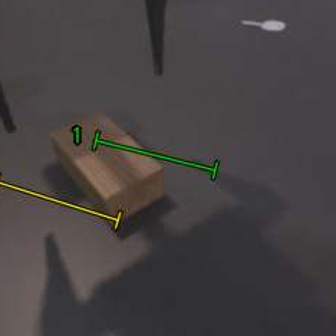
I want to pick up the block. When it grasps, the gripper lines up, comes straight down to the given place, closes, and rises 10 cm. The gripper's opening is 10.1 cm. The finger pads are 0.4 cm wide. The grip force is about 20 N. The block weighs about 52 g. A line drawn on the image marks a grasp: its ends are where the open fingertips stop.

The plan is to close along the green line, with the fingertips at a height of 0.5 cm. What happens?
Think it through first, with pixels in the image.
Open fingertips: (96, 140) and (215, 170)
Way in: a finger hits the block at (90, 122).
Answer: A finger hits the block on the way in.
